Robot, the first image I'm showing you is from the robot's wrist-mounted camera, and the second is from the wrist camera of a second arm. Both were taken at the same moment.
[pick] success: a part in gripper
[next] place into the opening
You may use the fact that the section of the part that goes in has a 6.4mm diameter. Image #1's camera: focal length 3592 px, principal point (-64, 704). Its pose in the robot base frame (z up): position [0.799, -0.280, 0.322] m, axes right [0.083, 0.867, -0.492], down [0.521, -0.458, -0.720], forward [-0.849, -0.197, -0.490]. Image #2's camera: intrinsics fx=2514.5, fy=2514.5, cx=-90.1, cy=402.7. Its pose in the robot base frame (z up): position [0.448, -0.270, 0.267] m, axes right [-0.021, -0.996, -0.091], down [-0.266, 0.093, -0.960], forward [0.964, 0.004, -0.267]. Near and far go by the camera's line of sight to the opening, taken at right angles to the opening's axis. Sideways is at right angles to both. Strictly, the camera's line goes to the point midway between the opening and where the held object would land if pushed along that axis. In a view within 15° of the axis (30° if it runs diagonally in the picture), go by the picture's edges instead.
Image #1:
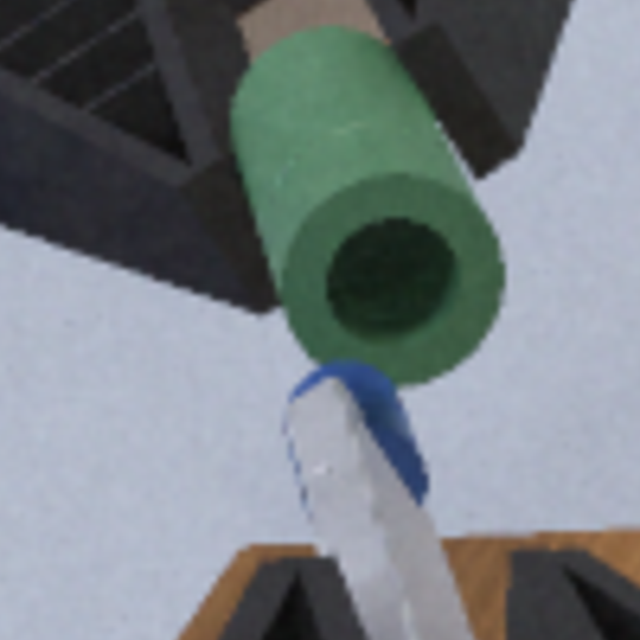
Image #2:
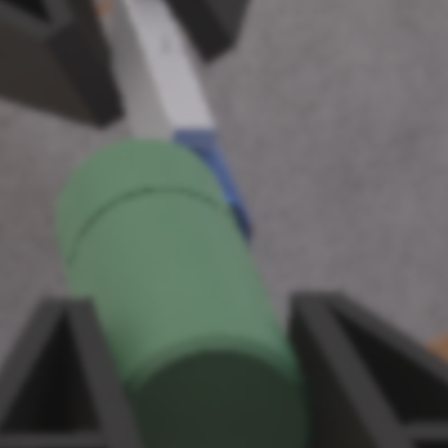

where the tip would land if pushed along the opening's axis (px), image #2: (219, 260)
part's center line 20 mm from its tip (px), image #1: (378, 533)
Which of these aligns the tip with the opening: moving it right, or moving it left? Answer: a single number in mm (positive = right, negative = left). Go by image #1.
4.9
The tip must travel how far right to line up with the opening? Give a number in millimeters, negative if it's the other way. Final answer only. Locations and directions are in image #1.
4.9
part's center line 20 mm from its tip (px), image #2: (173, 136)
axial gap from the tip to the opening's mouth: 5.0 mm
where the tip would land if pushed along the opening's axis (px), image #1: (334, 387)
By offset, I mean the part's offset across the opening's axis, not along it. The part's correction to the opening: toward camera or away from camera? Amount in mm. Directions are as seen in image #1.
Toward camera, 4.4 mm.
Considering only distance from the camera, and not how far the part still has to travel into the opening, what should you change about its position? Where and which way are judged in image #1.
Move it closer to the camera
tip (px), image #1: (343, 416)
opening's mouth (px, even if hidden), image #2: (140, 219)
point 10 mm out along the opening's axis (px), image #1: (416, 339)
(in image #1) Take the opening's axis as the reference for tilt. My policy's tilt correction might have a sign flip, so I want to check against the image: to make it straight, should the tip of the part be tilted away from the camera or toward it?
The tip should be tilted toward the camera.
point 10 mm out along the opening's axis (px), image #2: (124, 172)
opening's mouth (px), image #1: (393, 283)
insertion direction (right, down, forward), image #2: [0.04, 0.42, -0.91]
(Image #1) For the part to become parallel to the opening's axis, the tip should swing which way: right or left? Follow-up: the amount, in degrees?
0.3° left
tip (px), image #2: (209, 236)
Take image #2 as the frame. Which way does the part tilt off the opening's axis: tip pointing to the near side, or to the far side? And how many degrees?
2.8° to the far side
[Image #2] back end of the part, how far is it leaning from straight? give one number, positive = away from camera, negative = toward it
-2.8°
